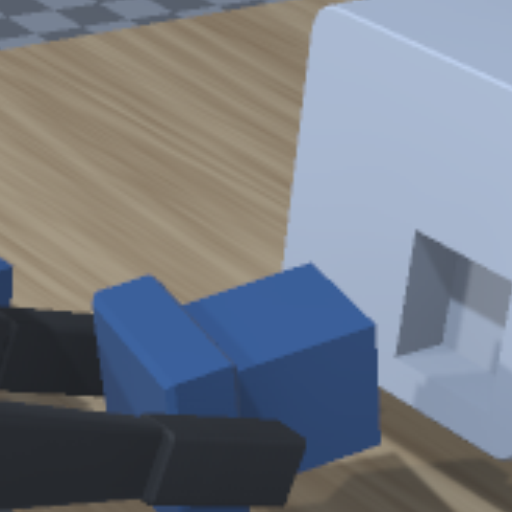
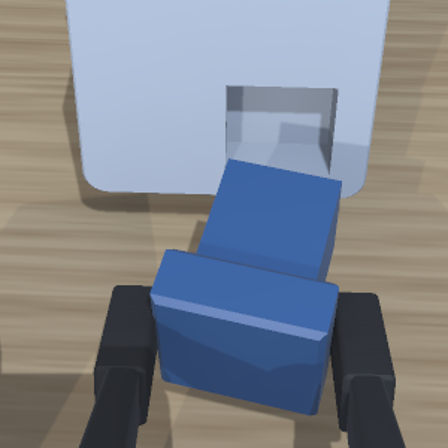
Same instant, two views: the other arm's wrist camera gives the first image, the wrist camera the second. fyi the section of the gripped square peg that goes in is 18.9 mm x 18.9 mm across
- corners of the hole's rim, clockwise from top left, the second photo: (226, 85), (338, 88), (329, 175), (224, 172)
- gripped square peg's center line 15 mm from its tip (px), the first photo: (246, 387)
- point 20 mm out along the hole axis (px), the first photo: (344, 352)

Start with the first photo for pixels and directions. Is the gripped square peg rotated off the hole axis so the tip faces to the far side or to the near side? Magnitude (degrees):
near side, 17.8°

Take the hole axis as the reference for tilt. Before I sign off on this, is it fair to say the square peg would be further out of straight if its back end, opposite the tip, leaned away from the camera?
Yes
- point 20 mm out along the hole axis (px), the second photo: (280, 204)
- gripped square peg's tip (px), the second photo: (283, 204)
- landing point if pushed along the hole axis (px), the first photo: (453, 322)
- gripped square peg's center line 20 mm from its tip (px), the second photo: (254, 302)
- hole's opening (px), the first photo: (452, 321)

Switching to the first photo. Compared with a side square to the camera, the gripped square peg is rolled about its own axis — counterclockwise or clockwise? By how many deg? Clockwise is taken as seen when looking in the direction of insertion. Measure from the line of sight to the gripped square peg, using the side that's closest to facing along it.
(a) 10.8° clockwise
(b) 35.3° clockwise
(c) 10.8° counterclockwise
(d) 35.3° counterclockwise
b
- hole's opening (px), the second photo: (279, 131)
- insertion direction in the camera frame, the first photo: [0.82, -0.30, 0.48]

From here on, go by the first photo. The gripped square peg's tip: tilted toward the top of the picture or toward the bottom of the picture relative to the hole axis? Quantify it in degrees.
up, 2.7°

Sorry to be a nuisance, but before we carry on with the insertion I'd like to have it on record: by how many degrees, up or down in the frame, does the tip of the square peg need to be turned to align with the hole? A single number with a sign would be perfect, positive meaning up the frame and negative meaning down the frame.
-2.7°
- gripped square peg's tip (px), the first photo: (345, 353)
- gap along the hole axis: 20 mm
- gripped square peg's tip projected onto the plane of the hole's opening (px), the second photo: (281, 131)
